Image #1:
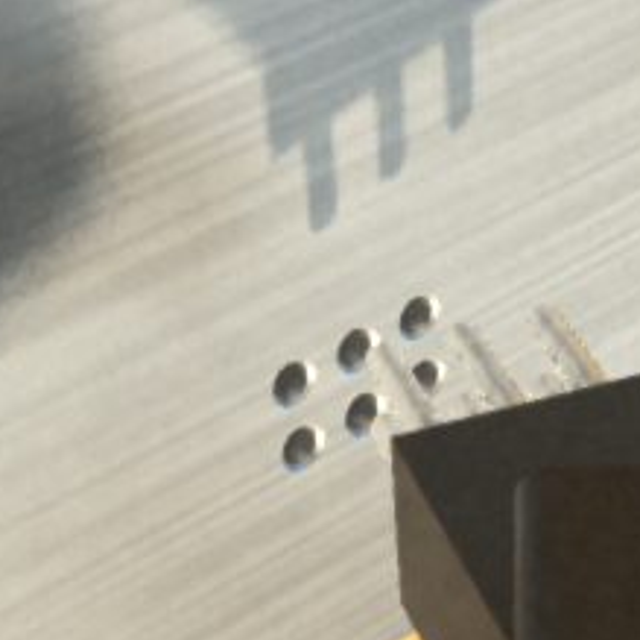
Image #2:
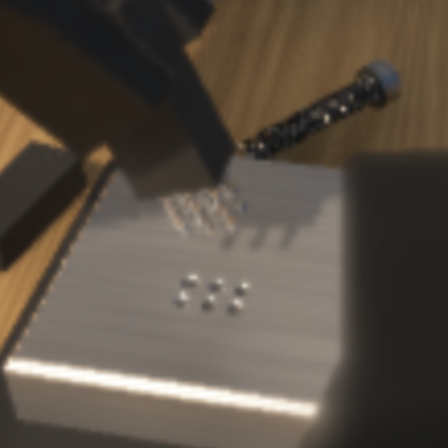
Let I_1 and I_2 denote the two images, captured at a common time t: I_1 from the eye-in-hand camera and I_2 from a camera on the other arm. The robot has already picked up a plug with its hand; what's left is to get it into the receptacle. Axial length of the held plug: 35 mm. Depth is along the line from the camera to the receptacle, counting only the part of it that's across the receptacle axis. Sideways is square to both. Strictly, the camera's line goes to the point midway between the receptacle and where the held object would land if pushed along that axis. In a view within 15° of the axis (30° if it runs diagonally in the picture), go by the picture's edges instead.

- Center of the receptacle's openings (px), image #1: [361, 381]
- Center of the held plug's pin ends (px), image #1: [464, 371]
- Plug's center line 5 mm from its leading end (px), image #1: [508, 439]
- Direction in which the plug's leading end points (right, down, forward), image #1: [-0.37, -0.50, 0.78]
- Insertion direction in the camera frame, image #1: [-0.66, -0.38, 0.65]
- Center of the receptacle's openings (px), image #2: [212, 295]
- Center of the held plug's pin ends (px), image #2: [214, 221]
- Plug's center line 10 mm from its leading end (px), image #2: [181, 162]
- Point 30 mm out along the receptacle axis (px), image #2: [187, 109]
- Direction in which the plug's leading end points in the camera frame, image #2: [0.36, 0.76, 0.54]
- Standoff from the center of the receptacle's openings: 8.3 mm
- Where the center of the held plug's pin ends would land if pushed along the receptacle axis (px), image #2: [220, 268]
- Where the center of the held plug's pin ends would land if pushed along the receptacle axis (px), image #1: [342, 292]

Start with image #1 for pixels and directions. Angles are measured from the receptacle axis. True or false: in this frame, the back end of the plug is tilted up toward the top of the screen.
False

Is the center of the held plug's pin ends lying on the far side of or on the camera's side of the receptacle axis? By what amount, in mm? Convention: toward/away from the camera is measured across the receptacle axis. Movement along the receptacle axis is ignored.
4.1 mm to the camera's side

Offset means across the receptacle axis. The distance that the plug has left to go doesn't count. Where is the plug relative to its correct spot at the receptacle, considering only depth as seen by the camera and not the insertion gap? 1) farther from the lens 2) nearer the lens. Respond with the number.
2

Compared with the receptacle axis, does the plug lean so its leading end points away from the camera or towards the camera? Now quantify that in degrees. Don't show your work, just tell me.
12° away

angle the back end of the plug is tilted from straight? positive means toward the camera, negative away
+12°

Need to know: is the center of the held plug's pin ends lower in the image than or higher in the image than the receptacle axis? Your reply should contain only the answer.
Higher

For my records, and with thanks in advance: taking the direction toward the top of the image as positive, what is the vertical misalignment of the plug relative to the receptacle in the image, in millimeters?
+2.8 mm
